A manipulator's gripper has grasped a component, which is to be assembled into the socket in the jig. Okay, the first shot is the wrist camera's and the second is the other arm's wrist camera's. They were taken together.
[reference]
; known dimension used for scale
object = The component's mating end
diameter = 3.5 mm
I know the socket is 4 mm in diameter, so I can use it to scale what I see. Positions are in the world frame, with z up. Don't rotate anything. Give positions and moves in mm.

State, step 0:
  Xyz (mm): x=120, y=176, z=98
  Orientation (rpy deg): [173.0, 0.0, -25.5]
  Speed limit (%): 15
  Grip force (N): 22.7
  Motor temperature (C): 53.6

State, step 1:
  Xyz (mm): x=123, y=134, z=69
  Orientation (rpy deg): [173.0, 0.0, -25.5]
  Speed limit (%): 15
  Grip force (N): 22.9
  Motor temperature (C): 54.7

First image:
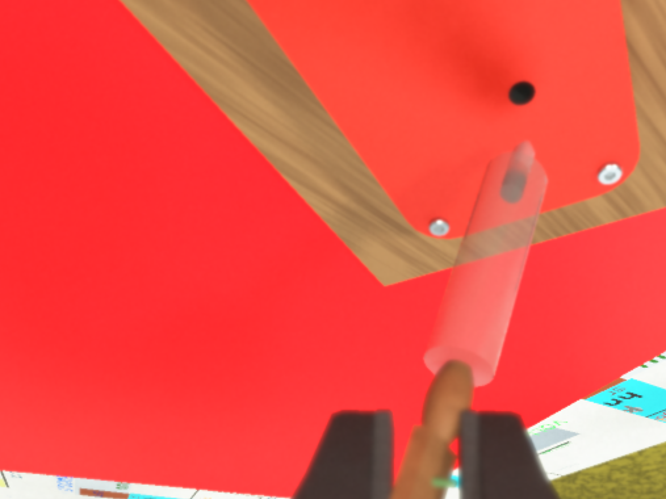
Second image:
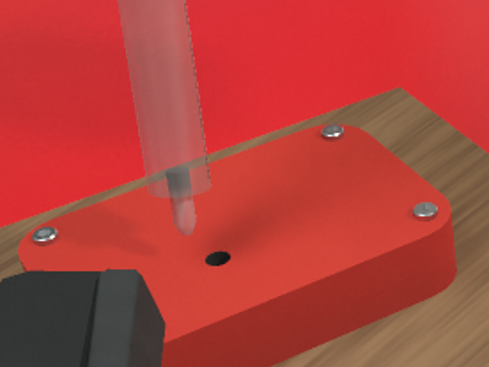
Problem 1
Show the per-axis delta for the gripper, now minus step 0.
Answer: x=3, y=-42, z=-29

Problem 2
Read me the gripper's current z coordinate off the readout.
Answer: 69 mm
